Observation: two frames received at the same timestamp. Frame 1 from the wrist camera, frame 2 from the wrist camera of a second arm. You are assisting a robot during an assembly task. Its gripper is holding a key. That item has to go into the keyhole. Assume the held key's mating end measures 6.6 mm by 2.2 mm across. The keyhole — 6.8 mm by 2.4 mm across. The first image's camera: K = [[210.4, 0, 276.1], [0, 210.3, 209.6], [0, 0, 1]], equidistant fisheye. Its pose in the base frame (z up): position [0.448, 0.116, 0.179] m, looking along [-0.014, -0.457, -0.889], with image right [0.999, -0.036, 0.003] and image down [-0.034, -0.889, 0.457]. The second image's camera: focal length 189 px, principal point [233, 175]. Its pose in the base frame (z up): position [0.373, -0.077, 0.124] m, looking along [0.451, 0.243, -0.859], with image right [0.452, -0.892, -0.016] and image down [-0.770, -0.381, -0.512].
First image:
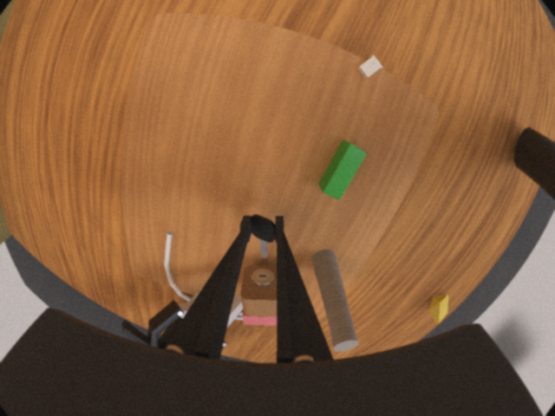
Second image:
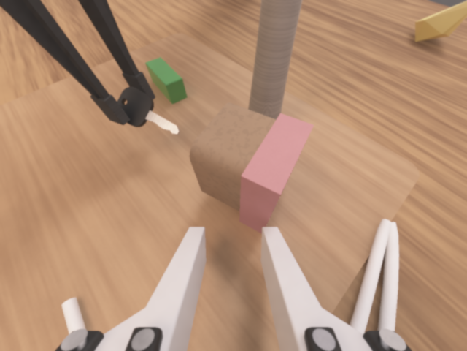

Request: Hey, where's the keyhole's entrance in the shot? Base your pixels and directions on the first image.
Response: [262, 276]
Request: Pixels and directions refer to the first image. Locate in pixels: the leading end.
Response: [264, 257]
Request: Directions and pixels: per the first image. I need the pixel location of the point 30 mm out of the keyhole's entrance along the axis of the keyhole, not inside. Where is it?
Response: [261, 252]
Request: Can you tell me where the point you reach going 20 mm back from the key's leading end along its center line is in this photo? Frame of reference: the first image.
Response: [263, 241]
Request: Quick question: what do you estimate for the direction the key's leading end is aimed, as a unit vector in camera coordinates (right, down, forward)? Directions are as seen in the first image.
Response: [0.00, 0.78, 0.62]
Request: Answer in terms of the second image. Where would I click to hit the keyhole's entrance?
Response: [213, 155]
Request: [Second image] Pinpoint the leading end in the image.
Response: [178, 132]
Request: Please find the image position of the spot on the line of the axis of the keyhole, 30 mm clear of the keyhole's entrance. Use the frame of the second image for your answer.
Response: [174, 137]
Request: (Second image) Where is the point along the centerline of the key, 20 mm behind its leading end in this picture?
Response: [152, 118]
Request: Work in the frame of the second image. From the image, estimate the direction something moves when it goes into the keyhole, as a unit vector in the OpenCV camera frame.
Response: [0.87, 0.42, -0.26]
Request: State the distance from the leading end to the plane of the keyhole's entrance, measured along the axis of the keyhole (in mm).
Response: 27.6
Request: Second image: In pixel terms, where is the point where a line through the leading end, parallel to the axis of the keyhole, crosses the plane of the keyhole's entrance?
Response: [214, 149]
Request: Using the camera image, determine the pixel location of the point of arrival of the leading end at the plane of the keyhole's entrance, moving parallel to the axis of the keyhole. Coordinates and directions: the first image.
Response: [265, 278]
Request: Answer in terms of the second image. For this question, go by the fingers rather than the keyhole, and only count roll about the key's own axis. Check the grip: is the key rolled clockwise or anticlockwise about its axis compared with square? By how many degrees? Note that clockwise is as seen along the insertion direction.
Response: Unclear from this view: probably between 56° clockwise and 13° clockwise. I'd look again from closer, or from another side.
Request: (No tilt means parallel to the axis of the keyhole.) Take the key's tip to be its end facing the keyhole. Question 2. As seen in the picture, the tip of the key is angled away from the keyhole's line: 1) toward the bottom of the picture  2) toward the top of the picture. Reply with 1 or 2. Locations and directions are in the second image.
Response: 1
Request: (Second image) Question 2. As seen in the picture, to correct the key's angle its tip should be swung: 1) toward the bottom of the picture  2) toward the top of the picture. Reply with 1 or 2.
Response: 2
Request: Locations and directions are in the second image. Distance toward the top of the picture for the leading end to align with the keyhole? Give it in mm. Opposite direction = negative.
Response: -3.8
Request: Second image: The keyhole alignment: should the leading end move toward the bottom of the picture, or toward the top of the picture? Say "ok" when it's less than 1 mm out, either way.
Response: down
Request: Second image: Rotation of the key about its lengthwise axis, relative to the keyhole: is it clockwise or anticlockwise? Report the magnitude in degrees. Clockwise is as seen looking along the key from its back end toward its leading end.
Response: Unclear from this view: somewhere between 53° clockwise and 10° clockwise. A closer look or another angle would help.
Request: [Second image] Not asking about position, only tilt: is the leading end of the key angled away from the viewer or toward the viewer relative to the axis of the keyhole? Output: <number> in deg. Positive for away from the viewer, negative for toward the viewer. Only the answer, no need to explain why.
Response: 10
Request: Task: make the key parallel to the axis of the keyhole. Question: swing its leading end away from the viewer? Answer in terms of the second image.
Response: no
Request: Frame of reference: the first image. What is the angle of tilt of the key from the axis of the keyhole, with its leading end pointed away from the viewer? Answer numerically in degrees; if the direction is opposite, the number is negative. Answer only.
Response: 11
